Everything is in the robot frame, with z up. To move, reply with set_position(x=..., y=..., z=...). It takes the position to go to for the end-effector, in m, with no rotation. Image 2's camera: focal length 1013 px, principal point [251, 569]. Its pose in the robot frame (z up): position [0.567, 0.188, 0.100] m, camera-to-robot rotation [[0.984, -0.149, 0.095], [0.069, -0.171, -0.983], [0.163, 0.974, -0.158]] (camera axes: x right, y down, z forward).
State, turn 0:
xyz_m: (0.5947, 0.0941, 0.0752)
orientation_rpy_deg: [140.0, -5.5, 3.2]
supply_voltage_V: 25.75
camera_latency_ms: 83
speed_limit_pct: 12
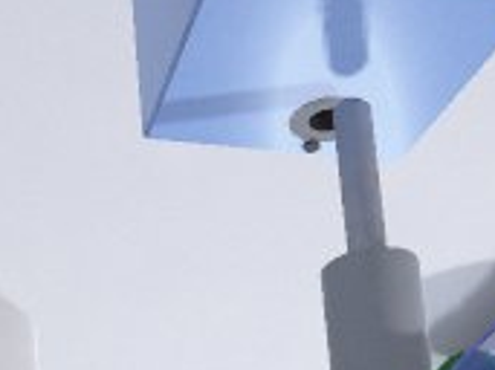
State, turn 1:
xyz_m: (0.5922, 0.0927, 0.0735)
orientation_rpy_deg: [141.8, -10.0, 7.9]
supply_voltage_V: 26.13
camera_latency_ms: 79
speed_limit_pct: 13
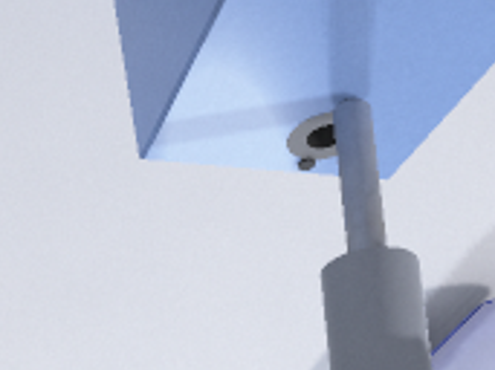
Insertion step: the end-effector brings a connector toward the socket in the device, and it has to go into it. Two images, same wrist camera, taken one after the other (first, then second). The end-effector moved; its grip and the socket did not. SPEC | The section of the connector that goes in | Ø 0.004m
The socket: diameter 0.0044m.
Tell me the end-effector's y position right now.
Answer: 0.0927 m
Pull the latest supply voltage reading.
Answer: 26.13 V
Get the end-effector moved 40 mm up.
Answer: set_position(x=0.5922, y=0.0927, z=0.1135)
